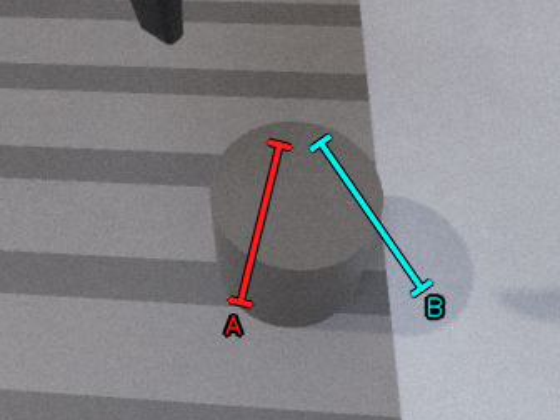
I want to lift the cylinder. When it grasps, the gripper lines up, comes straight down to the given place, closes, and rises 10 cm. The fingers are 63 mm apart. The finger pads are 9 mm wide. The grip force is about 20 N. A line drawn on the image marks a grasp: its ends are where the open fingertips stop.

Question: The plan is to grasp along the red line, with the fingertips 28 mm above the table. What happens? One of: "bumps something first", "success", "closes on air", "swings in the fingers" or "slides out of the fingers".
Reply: success
